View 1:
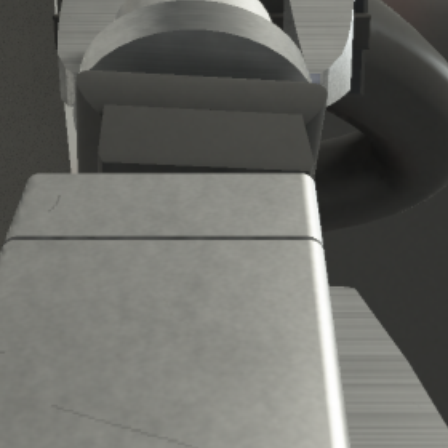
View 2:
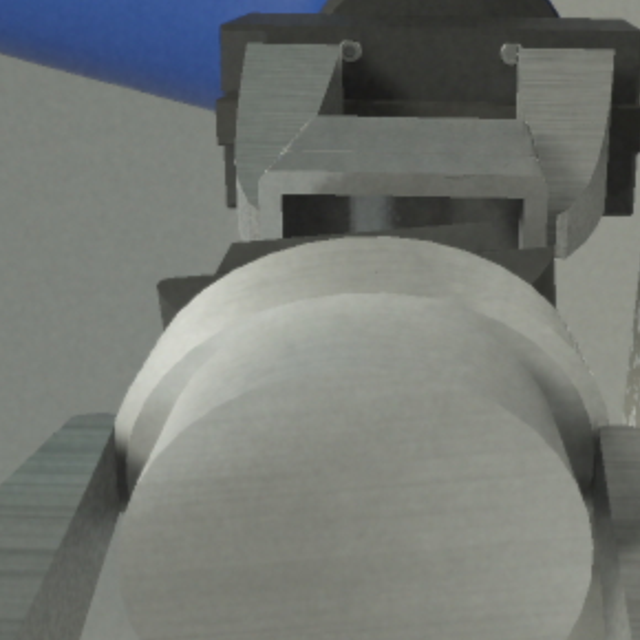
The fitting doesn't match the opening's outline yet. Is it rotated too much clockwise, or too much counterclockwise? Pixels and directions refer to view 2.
It's rotated too much counterclockwise.

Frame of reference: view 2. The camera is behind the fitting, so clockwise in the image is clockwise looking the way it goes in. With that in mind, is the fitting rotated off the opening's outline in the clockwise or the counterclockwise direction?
It's rotated off in the counterclockwise direction.

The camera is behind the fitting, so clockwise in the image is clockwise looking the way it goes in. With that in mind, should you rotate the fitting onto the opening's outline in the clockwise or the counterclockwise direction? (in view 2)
Rotate it in the clockwise direction.

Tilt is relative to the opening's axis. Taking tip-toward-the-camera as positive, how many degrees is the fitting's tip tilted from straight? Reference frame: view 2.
-2 degrees

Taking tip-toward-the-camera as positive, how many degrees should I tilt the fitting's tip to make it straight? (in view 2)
2 degrees

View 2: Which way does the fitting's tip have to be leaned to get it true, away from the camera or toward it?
Toward

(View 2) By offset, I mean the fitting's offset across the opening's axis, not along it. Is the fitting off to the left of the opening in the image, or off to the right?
It's off to the left.

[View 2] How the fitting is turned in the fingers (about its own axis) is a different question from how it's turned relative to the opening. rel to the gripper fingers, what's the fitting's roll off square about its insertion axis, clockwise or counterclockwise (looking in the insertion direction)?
counterclockwise

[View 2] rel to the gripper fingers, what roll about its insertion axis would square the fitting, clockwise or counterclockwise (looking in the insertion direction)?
clockwise

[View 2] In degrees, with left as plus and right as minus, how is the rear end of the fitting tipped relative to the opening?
-3°

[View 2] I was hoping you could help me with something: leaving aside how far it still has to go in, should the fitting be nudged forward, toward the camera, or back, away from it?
forward

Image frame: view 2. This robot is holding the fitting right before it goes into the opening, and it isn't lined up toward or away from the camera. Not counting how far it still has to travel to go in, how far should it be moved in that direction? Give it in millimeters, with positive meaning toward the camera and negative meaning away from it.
+2.3 mm

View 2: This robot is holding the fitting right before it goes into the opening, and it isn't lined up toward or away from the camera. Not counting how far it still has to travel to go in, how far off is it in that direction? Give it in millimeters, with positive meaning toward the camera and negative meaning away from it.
-2.3 mm
